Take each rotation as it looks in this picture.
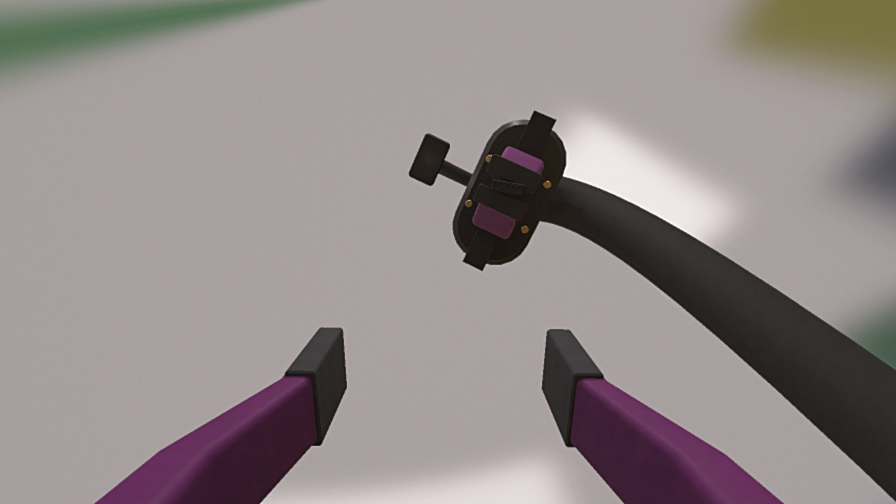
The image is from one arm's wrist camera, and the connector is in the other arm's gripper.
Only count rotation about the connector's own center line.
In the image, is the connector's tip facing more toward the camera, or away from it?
toward
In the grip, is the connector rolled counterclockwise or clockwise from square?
counterclockwise
